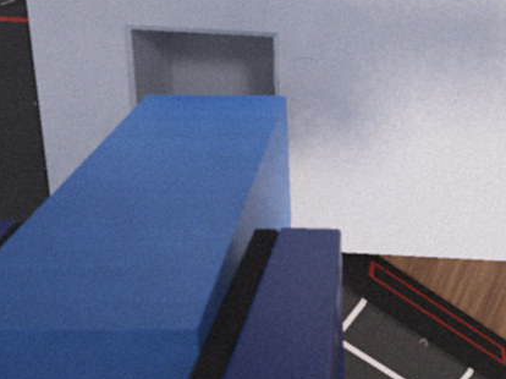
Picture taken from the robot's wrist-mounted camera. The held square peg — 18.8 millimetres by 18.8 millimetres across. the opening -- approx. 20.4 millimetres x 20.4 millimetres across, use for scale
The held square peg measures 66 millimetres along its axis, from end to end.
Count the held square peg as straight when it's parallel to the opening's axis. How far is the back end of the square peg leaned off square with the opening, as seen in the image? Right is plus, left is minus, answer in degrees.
4°
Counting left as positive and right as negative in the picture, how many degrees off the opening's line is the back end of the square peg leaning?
-4°
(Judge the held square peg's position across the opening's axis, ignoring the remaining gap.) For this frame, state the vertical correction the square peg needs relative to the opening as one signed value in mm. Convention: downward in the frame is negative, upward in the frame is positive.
+6.1 mm
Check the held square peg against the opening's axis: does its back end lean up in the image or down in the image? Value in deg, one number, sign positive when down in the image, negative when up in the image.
0
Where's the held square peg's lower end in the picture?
(221, 160)
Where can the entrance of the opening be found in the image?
(204, 104)
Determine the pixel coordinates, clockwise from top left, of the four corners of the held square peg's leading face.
(147, 94), (286, 95), (291, 222), (160, 222)
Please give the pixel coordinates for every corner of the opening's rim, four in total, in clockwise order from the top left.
(129, 29), (272, 37), (275, 174), (139, 167)
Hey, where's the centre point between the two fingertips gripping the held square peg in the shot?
(157, 301)
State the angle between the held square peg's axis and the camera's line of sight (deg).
21
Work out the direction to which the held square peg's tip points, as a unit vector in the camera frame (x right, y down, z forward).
[-0.05, -0.40, 0.92]
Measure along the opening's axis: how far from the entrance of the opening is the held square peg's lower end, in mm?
7.8 mm
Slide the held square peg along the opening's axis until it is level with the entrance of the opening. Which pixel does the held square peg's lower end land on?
(233, 144)
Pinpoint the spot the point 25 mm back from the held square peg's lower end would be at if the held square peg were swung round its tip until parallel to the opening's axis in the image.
(172, 227)
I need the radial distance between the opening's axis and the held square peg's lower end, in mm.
7.2
